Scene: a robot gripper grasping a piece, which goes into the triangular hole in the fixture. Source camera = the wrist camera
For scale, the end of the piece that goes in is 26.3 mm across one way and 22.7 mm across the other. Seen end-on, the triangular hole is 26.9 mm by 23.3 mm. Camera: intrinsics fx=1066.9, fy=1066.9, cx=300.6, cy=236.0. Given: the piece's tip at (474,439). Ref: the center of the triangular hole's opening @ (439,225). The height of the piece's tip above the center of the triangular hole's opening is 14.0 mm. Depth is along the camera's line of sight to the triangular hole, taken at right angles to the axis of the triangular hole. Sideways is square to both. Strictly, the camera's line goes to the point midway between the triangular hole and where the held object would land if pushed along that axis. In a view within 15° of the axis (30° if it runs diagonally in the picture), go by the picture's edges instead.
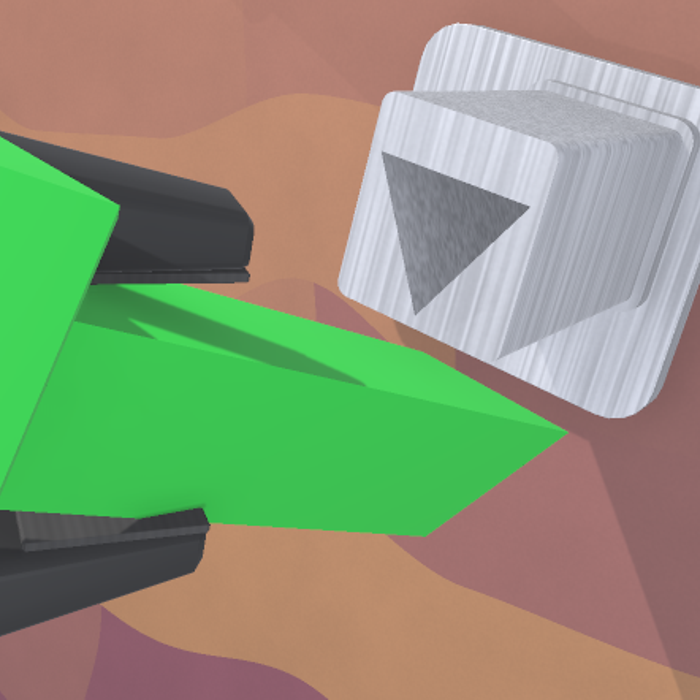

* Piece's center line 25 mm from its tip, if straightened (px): (378,494)
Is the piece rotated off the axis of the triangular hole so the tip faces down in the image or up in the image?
Down
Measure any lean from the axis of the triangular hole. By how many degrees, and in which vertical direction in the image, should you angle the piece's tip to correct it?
21° up
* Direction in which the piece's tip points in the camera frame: [0.65, 0.24, 0.72]
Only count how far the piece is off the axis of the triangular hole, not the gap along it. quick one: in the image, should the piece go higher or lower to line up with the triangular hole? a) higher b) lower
a
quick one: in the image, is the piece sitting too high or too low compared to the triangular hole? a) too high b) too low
b
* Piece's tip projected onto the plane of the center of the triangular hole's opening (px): (517,415)
